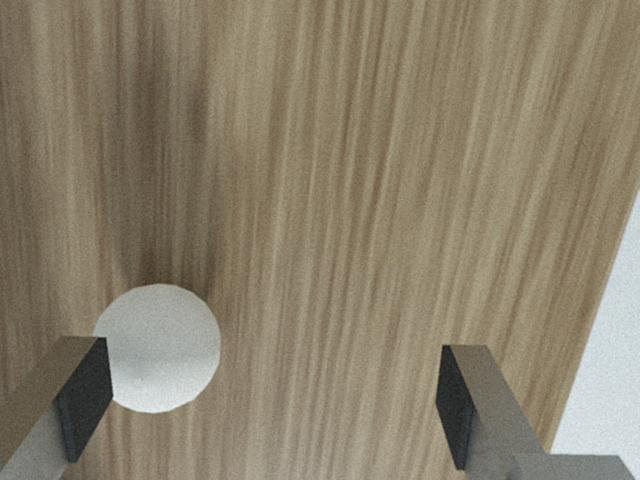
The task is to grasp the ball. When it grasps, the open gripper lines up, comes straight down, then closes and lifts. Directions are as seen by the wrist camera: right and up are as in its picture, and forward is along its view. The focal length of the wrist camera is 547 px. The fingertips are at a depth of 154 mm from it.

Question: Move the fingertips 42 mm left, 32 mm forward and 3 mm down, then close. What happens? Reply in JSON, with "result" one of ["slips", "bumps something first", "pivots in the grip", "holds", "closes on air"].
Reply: {"result": "holds"}

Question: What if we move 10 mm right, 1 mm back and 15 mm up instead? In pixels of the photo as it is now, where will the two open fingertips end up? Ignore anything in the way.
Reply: (145, 312) and (474, 319)

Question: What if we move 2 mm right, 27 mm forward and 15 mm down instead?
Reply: (147, 393) and (425, 399)

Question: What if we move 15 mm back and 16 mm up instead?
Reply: (88, 315) and (450, 323)

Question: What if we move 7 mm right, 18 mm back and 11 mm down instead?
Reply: (113, 429) and (483, 437)

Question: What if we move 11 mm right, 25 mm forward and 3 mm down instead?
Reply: (175, 358) and (456, 364)

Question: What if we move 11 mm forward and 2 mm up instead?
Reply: (125, 351) and (431, 358)
